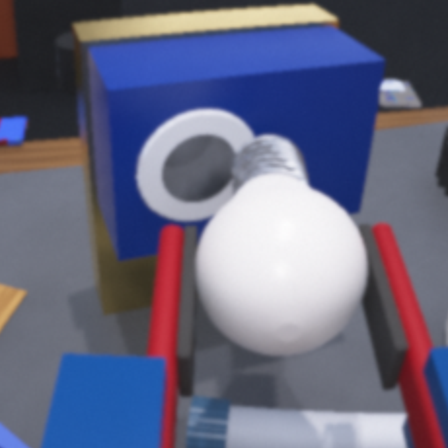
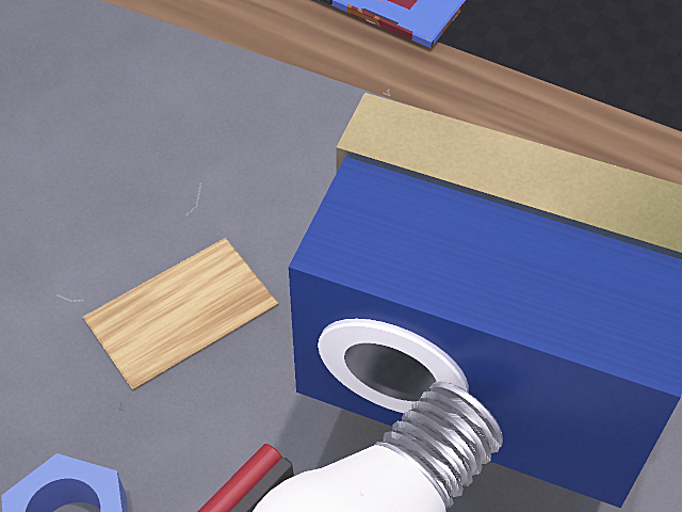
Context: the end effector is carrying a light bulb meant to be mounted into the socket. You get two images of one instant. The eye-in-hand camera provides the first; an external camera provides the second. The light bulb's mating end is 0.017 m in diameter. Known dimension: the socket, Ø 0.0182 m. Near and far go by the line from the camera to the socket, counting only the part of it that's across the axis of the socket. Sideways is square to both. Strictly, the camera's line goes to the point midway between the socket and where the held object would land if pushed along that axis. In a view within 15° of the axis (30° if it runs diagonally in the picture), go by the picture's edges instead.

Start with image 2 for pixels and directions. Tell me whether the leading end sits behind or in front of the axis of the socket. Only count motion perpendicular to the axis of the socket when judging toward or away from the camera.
In front
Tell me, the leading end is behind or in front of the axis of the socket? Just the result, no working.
In front
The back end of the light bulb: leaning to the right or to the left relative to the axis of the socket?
Left
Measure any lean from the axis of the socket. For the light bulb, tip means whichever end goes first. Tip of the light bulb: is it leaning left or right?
Right.
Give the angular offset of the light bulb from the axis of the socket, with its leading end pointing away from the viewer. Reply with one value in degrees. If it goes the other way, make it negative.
-4
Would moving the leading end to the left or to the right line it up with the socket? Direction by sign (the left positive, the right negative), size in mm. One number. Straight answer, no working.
15.6
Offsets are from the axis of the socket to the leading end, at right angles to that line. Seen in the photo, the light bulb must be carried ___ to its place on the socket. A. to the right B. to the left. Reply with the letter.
B
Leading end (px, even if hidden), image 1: (267, 164)
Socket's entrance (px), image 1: (199, 169)
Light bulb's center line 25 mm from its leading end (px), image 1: (276, 231)
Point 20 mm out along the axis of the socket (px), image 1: (231, 218)
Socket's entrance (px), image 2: (390, 372)
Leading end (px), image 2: (467, 413)
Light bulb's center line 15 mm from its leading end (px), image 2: (414, 473)
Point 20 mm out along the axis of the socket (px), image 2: (350, 467)
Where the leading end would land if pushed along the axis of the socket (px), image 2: (472, 401)
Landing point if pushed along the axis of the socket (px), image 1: (262, 159)
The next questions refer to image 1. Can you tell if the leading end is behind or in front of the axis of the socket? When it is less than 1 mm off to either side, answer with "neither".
Behind
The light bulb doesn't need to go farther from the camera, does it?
No, it doesn't.
